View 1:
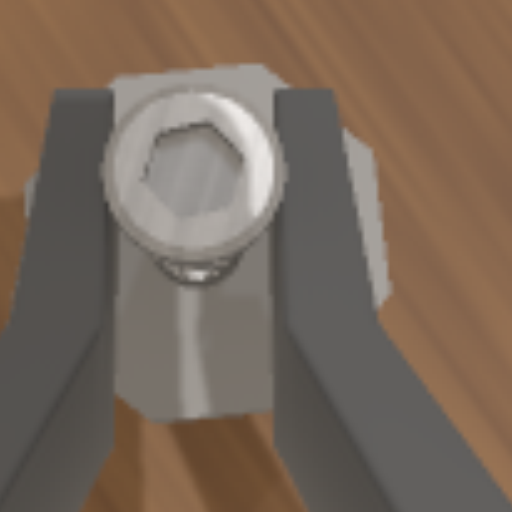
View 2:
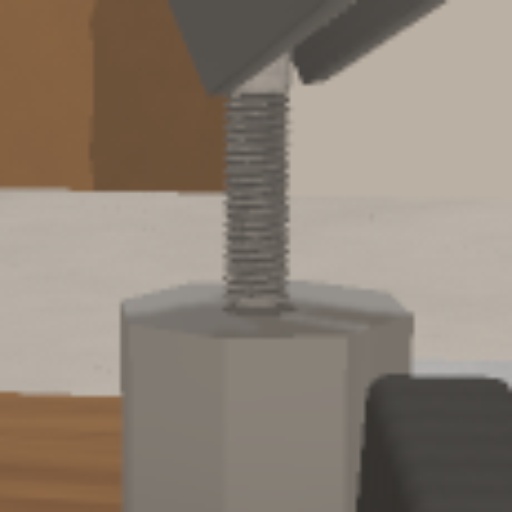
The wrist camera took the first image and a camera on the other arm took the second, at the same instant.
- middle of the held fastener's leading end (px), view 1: (193, 239)
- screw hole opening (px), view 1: (197, 241)
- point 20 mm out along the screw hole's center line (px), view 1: (197, 218)
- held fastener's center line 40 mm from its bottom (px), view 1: (193, 185)
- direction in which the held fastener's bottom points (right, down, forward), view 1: [0.00, 0.31, 0.95]
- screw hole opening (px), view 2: (258, 308)
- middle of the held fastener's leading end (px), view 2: (256, 300)
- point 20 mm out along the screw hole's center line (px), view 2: (258, 141)
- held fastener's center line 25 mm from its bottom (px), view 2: (256, 90)
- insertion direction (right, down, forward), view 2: [0.03, 0.97, 0.22]
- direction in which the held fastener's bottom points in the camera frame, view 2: [0.03, 0.97, 0.23]
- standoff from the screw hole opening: 1.0 mm
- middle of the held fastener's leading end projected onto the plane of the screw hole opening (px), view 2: (255, 308)
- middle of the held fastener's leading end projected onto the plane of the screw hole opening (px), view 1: (193, 240)
